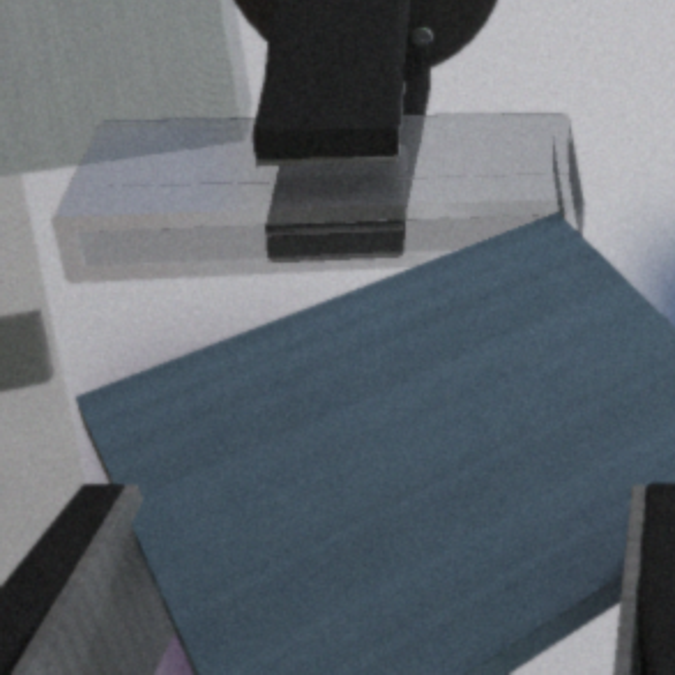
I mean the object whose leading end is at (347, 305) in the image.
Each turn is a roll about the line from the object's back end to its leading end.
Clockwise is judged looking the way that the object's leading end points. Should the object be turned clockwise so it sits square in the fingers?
No
